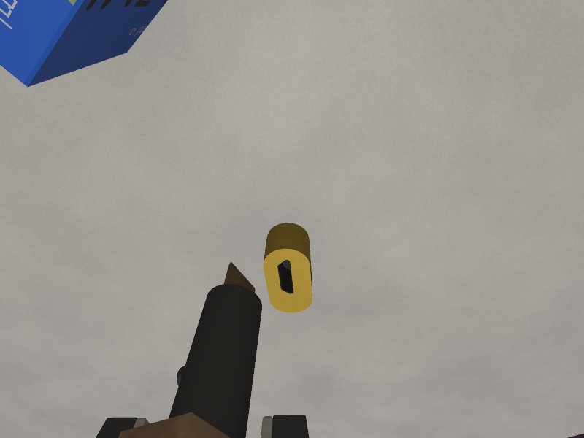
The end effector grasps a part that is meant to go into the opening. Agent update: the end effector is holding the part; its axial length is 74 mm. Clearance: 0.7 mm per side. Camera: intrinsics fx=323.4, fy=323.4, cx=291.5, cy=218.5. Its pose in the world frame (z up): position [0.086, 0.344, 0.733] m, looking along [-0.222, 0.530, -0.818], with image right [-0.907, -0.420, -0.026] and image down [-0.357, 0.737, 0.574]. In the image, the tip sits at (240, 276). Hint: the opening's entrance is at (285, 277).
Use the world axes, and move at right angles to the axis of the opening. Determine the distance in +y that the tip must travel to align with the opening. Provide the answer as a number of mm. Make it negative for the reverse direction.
-5.1
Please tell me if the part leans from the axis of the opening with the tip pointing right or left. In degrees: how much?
0°
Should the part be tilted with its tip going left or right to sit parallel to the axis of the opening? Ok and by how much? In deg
0°
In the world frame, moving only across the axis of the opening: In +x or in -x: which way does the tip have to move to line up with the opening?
-x
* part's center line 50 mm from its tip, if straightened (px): (209, 420)
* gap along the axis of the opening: 2.0 mm
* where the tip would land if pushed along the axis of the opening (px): (241, 272)
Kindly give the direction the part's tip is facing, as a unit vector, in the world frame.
[0.00, 0.00, -1.00]
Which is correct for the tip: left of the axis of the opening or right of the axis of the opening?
left
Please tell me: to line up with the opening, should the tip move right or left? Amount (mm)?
right, 17.0 mm
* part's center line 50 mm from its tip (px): (209, 420)
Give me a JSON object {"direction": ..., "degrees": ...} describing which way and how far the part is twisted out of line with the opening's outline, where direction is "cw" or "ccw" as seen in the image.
{"direction": "ccw", "degrees": 25}
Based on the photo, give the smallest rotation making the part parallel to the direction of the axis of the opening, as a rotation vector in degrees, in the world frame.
[0, 0, 0]
